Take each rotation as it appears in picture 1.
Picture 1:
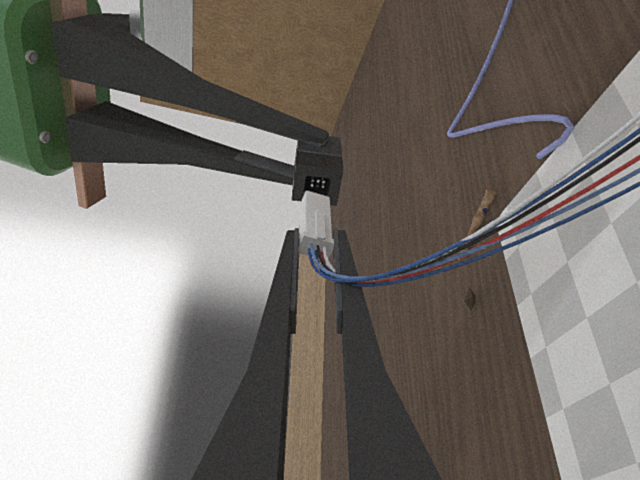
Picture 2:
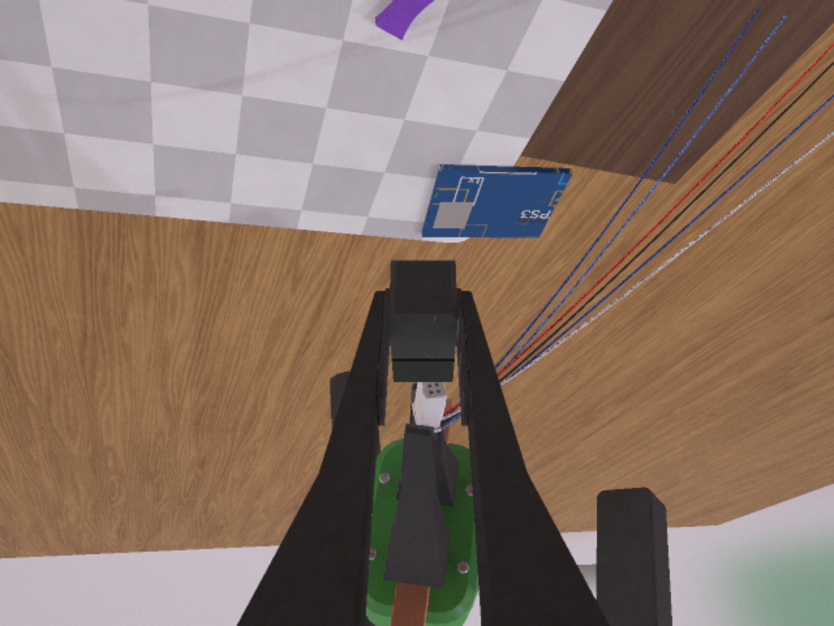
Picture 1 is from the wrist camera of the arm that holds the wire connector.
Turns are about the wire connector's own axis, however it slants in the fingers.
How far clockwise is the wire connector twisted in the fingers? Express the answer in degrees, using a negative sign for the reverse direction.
+20
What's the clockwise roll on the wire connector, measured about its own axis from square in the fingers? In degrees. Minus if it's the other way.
+20
